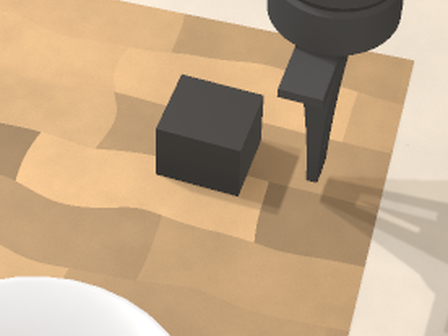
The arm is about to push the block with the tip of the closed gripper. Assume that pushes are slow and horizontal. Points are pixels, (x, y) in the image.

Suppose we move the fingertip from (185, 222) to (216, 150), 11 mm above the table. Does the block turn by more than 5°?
Yes.
